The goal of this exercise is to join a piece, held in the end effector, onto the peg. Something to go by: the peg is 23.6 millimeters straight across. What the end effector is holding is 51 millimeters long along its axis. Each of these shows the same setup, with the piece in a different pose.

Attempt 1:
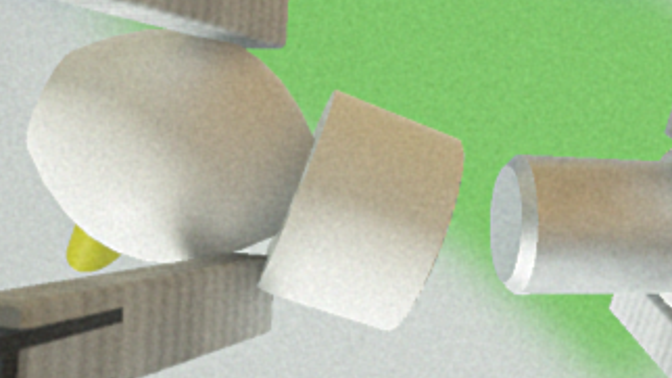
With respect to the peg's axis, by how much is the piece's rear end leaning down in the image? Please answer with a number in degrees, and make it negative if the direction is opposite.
-18

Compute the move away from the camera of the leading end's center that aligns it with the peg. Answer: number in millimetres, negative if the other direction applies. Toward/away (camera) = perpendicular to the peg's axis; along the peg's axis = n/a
14.0

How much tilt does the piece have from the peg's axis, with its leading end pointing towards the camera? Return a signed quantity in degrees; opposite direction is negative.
-2
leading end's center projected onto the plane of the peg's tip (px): [529, 234]

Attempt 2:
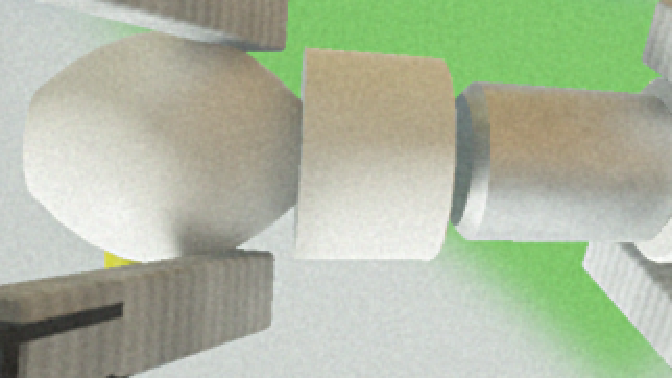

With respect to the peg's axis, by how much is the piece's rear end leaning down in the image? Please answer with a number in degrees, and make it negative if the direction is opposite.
0

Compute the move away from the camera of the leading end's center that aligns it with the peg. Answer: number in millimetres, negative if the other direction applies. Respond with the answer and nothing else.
0.0

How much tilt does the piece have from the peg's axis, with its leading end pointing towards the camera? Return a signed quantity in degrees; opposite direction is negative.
0
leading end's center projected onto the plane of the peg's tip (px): [457, 159]

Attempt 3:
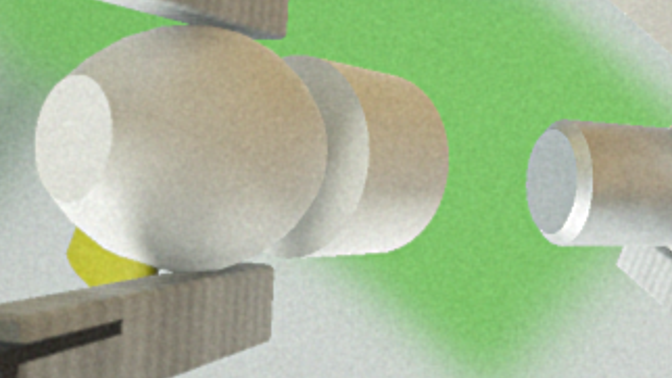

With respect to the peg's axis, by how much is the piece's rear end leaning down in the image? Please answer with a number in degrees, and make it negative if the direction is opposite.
-1

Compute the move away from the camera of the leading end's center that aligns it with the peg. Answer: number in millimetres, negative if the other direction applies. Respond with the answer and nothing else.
2.3

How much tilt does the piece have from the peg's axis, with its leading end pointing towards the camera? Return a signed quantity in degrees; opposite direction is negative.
-34
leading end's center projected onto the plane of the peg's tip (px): [556, 171]

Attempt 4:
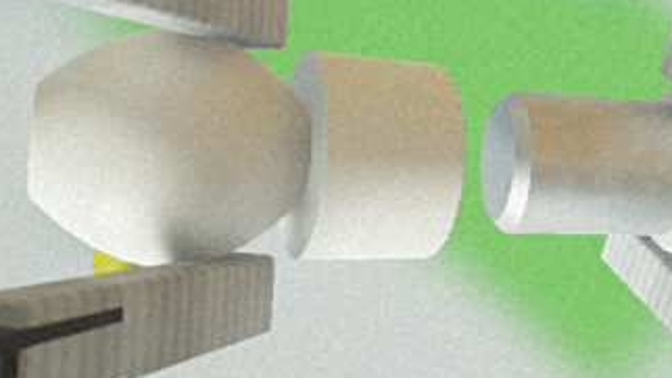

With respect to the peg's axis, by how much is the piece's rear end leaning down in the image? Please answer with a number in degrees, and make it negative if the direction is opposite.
-1

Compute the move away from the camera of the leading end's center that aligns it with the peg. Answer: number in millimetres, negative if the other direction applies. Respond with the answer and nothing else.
6.2

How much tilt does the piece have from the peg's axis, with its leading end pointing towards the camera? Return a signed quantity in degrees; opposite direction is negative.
-10
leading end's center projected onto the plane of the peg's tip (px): [507, 164]

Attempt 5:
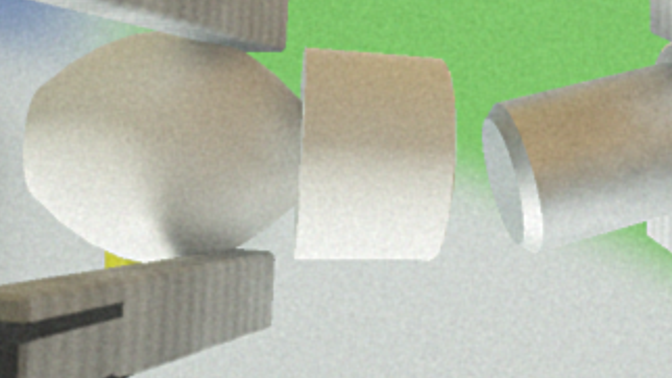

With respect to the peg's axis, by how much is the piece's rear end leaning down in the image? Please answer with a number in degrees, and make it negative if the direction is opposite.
-16

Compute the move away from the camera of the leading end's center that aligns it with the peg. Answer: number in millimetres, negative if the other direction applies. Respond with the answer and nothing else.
1.4

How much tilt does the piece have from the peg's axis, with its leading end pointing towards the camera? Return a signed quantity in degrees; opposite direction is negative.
-4
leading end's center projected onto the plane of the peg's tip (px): [494, 143]

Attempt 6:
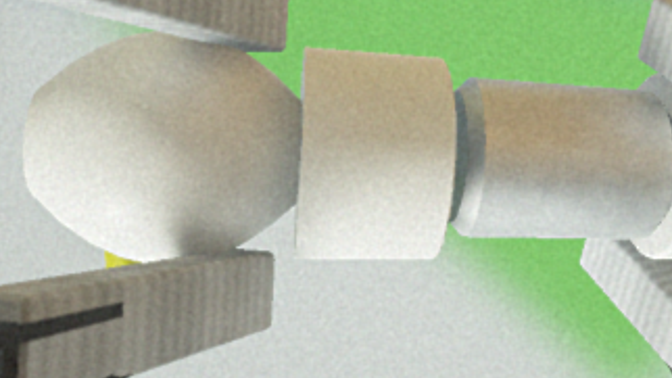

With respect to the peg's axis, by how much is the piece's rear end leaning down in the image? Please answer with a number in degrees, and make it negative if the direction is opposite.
0

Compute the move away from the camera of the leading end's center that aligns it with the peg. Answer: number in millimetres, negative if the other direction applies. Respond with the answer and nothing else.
0.3

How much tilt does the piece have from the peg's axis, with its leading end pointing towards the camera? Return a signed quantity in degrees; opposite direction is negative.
0
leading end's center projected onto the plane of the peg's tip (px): [453, 159]

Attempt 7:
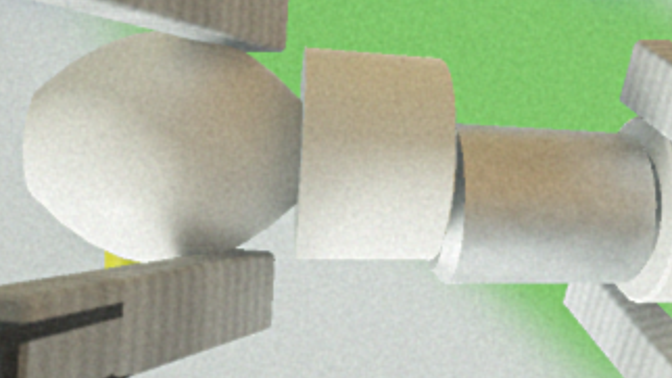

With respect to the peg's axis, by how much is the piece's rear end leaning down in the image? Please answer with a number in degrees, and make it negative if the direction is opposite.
0

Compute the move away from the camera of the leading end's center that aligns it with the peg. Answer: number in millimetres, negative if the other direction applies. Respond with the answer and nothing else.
0.6

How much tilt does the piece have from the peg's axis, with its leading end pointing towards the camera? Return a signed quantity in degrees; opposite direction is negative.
0
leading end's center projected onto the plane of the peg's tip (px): [435, 158]

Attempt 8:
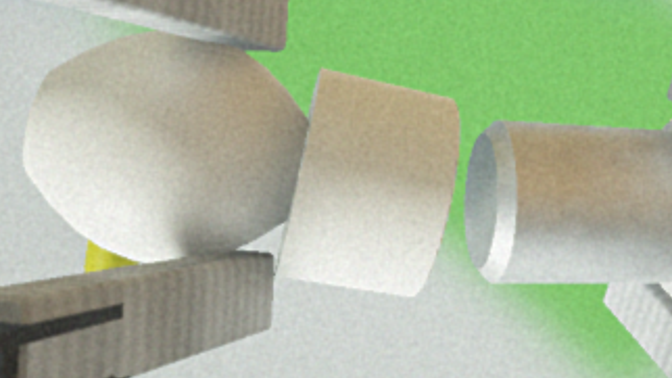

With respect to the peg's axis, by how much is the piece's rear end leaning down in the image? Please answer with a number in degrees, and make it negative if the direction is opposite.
-9

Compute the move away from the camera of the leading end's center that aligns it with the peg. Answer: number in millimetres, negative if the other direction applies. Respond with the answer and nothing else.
-3.5
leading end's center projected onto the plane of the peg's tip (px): [474, 197]
